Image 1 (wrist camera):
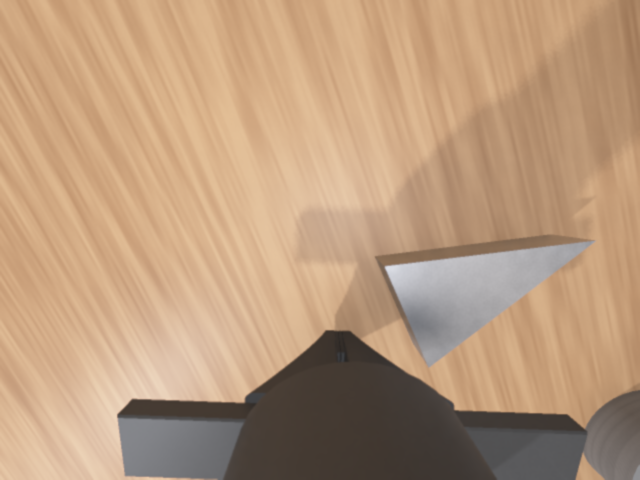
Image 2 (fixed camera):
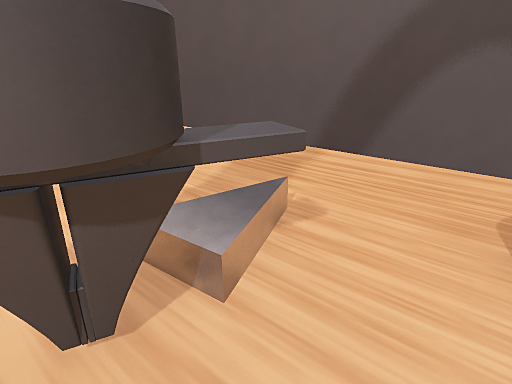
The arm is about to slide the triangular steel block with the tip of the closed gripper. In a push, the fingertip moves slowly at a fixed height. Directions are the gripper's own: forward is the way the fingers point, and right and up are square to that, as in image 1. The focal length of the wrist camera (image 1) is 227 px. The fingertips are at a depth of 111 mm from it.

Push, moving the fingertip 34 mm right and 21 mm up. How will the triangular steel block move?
It slides along with almost no turn.
